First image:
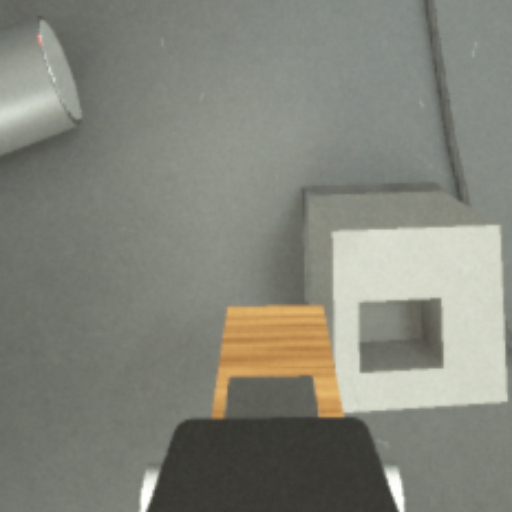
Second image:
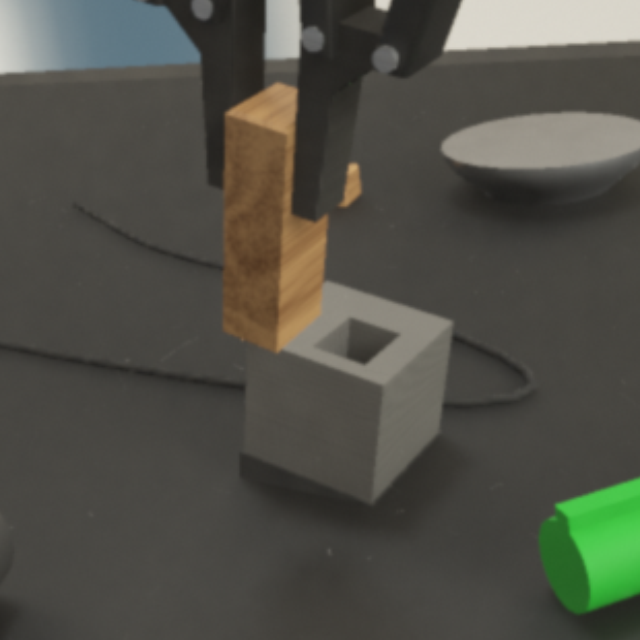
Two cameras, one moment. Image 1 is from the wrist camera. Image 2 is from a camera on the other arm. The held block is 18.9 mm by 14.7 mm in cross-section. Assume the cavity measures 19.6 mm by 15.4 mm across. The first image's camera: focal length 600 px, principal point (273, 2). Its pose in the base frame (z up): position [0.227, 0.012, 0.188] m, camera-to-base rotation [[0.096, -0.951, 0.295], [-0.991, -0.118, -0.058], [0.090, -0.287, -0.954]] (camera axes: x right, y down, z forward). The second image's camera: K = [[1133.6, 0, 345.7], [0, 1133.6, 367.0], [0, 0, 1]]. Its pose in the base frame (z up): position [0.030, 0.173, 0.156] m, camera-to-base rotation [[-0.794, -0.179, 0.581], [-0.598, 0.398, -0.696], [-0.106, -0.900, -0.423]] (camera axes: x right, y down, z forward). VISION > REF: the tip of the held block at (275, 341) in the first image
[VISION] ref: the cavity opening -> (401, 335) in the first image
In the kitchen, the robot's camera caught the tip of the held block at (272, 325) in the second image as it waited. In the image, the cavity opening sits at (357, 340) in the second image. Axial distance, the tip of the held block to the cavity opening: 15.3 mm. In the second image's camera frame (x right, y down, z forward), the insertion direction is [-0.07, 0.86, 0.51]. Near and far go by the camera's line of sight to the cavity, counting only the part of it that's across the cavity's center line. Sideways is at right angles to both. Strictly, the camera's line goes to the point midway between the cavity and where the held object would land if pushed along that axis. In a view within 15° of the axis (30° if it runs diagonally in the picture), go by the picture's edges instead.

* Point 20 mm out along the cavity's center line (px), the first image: (432, 382)
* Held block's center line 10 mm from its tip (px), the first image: (276, 370)
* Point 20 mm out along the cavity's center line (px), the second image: (363, 270)
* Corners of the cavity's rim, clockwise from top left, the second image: (311, 346), (350, 317), (401, 334), (365, 365)
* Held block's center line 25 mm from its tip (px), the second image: (276, 232)
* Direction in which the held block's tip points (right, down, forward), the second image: [-0.07, 0.80, 0.60]
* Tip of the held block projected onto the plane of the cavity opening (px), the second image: (269, 381)
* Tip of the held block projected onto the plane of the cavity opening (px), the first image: (268, 309)
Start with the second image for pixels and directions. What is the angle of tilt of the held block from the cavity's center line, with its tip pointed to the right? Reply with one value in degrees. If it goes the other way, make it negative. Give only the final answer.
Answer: 0
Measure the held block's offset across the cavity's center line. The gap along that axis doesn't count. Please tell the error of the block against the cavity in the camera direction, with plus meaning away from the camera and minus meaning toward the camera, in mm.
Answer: -23 mm
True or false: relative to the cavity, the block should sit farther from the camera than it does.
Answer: True
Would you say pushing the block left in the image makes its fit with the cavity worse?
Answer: Yes
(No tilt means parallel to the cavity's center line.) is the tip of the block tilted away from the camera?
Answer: yes
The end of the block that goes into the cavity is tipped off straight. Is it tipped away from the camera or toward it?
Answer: away
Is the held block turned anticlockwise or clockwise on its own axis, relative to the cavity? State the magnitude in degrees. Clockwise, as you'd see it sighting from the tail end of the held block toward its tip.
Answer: 0 degrees
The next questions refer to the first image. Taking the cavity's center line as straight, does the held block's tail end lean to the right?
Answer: No
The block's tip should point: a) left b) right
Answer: a
